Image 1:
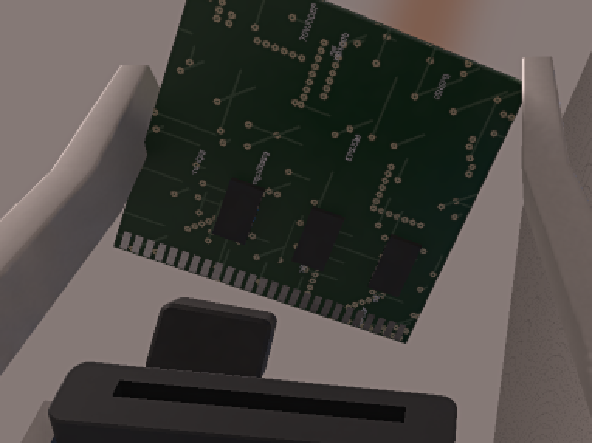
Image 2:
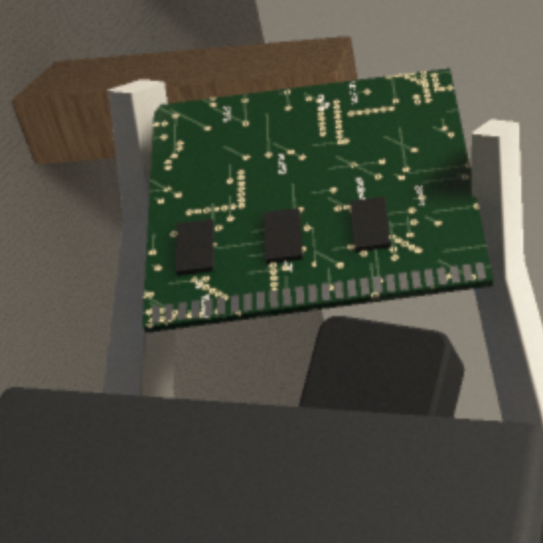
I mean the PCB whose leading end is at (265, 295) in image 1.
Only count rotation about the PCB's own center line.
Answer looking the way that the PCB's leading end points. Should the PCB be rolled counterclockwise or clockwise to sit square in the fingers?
clockwise

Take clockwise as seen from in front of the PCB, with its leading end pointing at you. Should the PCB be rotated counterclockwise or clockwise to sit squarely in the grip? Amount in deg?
3.1° counterclockwise

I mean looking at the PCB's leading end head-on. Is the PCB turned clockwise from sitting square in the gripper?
yes
